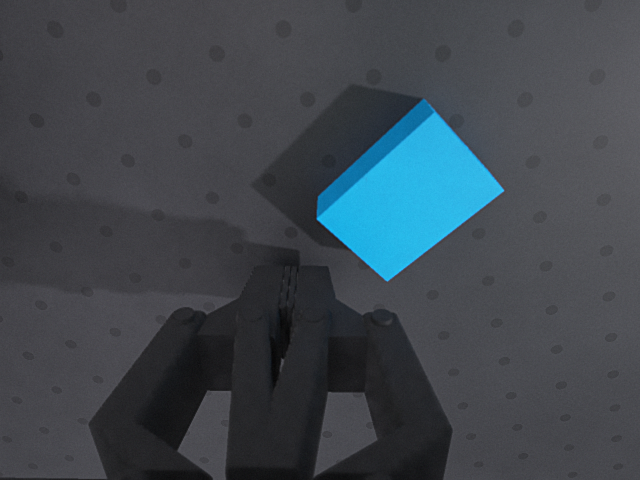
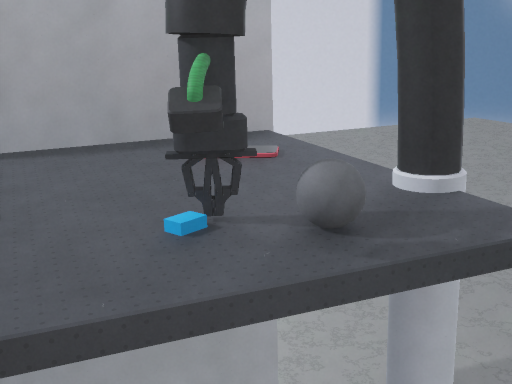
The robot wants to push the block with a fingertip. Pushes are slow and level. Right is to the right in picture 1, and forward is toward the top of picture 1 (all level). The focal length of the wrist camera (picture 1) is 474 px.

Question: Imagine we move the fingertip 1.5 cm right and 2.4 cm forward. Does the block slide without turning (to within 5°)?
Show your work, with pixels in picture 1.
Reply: The push goes from (292, 291) to (350, 212).
In picture 1, it goes mostly up.
The center of mass is at (404, 193).
The push's line passes left of the center of mass.
Pushing up, left of the center of mass, turns it clockwise.
Answer: No.

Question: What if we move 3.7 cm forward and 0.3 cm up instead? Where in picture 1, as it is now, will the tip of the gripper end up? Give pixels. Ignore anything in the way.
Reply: (287, 169)

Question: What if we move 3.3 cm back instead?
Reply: (295, 377)
